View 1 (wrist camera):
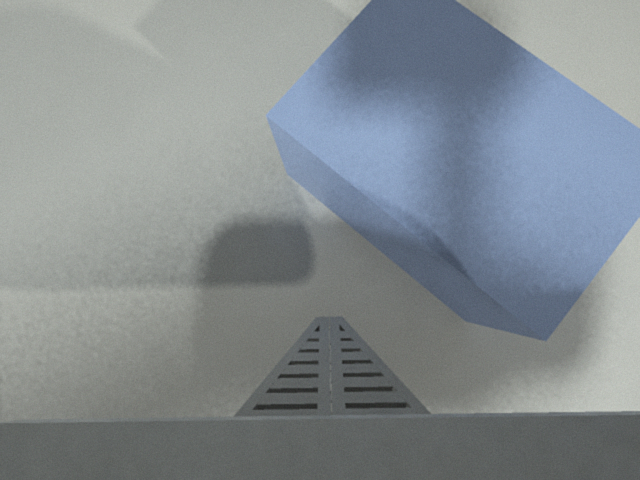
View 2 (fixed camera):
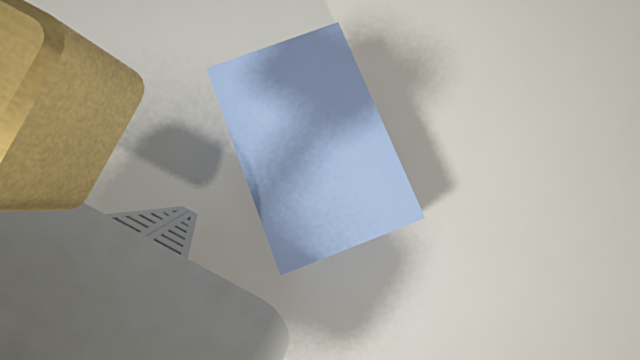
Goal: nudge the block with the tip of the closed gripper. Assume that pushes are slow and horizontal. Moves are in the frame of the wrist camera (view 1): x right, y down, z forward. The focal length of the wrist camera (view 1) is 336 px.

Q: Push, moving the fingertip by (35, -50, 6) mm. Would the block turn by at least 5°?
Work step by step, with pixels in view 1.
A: The push goes from (329, 325) to (427, 182).
In view 1, it goes mostly up.
The center of mass is at (439, 168). Projected to the push's height, it's at (436, 172).
The push's line passes through the center of mass.
Pushing up, through the center of mass, slides it with almost no turn.
Answer: No
